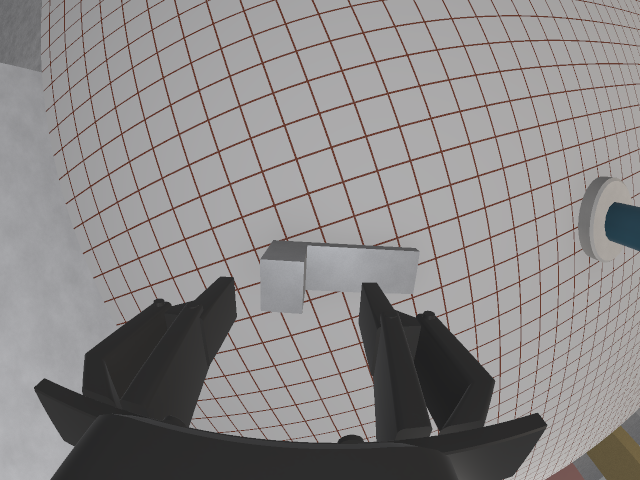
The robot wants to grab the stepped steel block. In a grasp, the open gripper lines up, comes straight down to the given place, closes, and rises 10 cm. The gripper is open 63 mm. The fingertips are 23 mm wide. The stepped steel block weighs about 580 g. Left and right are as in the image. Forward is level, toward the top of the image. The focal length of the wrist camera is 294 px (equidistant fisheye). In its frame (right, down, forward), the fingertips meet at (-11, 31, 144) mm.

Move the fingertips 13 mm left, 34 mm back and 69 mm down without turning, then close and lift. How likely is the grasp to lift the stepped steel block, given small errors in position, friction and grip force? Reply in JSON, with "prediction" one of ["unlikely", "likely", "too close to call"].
{"prediction": "too close to call"}

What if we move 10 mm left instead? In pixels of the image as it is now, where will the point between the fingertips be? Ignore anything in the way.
(277, 300)

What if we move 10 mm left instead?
(276, 301)

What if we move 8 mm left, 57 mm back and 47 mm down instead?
(292, 343)

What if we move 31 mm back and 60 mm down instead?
(304, 305)

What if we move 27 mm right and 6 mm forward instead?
(351, 291)

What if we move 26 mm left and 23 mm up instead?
(233, 322)
